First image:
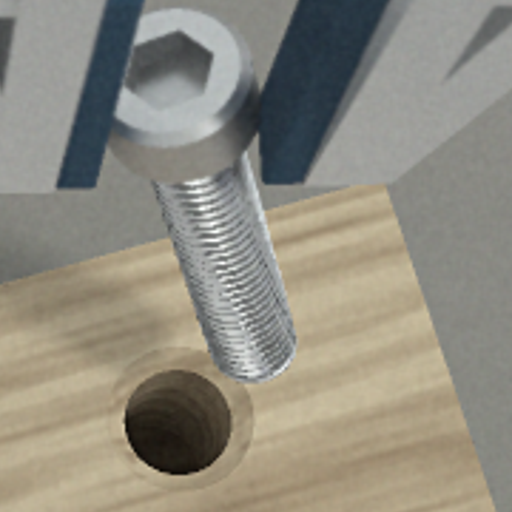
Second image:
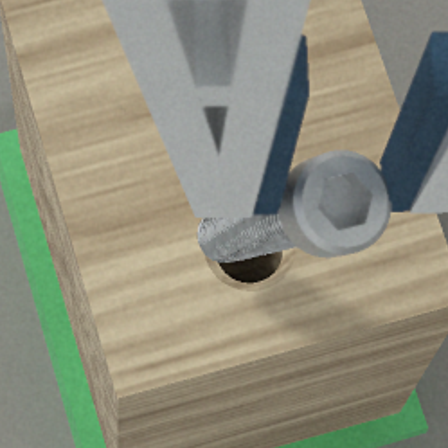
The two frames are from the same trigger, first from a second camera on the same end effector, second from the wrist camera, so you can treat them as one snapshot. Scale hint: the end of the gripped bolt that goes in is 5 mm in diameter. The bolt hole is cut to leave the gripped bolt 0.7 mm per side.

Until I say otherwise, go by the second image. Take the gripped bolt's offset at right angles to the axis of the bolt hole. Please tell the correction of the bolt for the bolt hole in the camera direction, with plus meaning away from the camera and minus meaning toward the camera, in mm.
+2.7 mm
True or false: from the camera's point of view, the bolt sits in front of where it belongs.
True
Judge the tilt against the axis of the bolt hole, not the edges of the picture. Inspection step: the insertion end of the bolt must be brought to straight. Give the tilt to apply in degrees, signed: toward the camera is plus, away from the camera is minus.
10.8°
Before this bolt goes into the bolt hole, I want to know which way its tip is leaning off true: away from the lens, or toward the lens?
Away from the lens
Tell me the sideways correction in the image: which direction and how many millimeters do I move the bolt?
Right, 2.7 mm
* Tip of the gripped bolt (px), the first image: (254, 346)
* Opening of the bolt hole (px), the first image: (180, 418)
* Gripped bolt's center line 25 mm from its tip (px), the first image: (184, 122)
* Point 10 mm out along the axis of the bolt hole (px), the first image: (199, 382)
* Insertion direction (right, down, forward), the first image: [0.00, 0.23, 0.97]
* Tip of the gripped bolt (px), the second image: (222, 235)
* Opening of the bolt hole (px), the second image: (249, 247)
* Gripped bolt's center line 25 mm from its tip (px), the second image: (321, 208)
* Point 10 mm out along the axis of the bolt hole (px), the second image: (257, 211)
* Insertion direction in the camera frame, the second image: [0.01, 0.29, 0.96]
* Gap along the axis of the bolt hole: 9.6 mm
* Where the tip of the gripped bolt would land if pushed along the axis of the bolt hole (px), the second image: (217, 268)
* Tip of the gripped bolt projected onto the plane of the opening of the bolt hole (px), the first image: (232, 382)
